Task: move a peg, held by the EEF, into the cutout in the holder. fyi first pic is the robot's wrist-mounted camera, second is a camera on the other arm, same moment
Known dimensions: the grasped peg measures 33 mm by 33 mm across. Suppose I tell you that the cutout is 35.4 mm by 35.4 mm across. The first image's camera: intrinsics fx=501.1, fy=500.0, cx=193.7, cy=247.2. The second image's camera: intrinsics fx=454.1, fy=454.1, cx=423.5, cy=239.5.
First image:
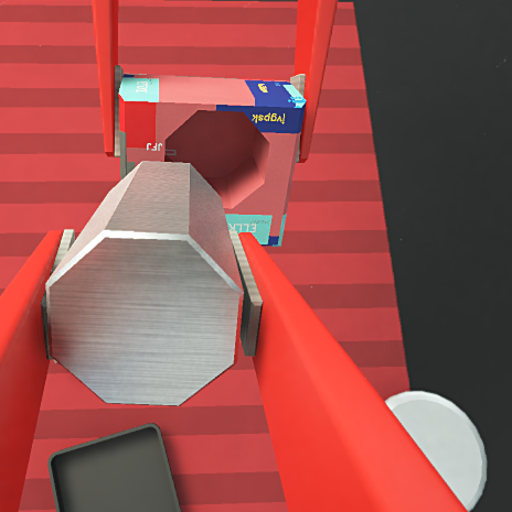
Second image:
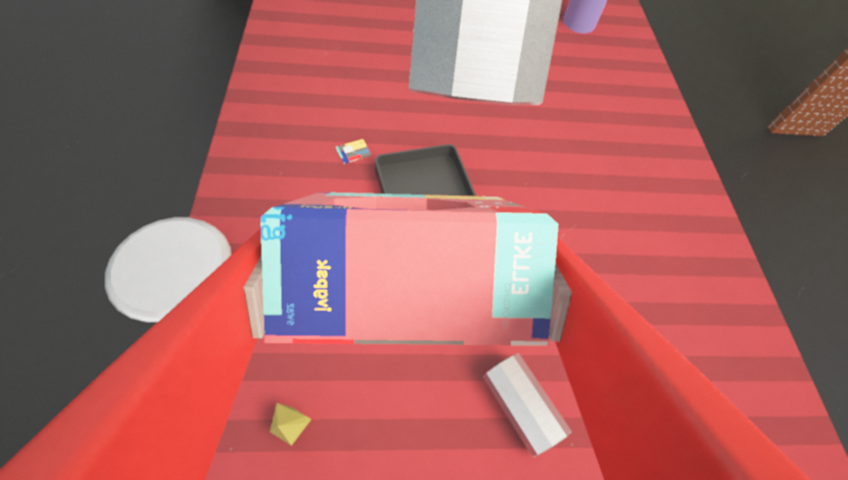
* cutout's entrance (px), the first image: (216, 162)
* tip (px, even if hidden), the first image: (164, 216)
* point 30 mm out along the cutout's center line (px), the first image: (226, 201)
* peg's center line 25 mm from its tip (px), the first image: (159, 242)
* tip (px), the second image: (472, 96)
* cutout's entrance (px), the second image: (401, 202)
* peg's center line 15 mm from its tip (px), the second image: (480, 33)
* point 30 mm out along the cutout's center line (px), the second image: (403, 78)
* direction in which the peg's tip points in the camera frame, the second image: [-0.10, 0.92, 0.37]
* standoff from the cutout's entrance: 27.4 mm
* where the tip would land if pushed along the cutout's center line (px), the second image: (467, 202)
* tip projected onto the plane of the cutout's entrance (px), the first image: (164, 178)

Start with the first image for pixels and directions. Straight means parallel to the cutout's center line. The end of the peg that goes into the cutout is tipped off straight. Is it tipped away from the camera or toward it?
away

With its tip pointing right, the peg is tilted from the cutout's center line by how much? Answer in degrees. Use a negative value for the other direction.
1

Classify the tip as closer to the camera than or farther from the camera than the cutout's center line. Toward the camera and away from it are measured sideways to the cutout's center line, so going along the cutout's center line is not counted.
farther

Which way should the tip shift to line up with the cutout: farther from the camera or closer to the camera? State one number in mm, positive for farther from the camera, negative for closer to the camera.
-3.6

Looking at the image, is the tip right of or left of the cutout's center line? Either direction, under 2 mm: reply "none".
left

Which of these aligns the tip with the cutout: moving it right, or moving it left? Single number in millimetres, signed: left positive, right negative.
-18.6

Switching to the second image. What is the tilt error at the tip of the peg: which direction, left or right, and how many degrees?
Left, 5°

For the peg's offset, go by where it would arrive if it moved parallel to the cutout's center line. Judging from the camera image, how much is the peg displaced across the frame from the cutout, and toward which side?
17.2 mm toward the right

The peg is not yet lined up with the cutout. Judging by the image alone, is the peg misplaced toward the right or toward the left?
Toward the right
